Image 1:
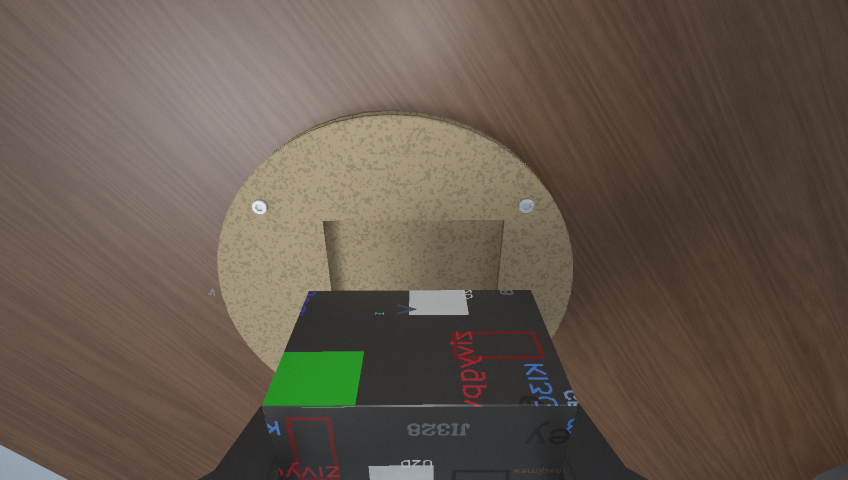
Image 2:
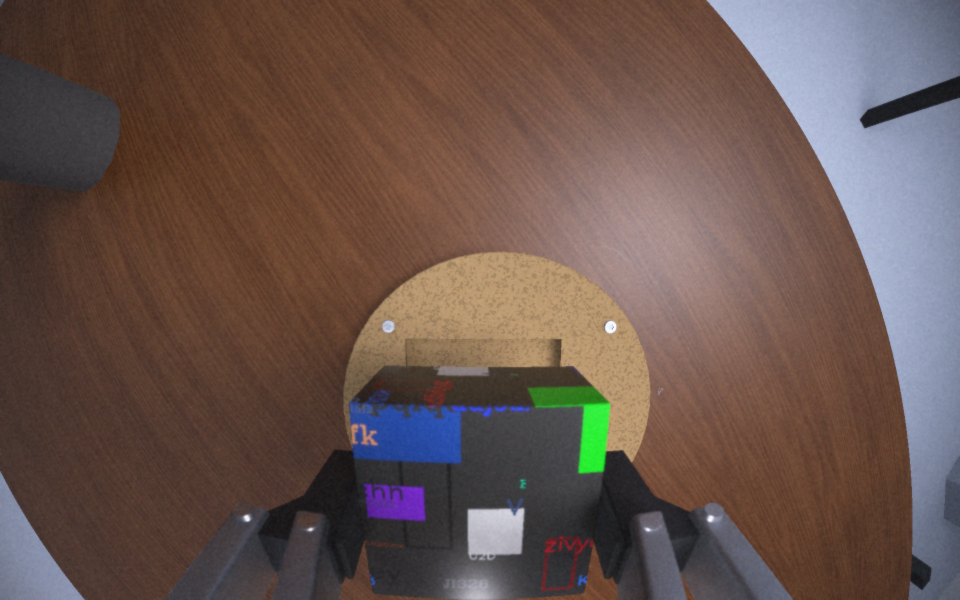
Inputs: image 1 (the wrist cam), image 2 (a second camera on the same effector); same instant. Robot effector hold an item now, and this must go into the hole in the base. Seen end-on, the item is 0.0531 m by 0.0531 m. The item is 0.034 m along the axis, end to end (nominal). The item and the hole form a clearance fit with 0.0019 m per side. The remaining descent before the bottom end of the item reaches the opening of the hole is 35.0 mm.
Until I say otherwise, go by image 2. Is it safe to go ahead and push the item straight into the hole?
No. Move the item 2 mm to the right. Then guide it straight in.
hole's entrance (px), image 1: (414, 295)
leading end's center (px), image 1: (420, 371)
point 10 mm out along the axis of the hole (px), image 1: (414, 313)
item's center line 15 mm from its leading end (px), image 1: (420, 418)
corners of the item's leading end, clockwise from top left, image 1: (309, 290), (530, 289), (509, 436), (331, 437)
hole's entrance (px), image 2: (483, 413)
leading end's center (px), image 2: (478, 453)
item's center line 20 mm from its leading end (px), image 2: (478, 487)
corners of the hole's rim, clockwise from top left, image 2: (405, 338), (561, 339), (553, 478), (410, 478)
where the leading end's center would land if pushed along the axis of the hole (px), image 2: (478, 413)
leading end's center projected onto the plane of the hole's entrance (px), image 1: (419, 295)
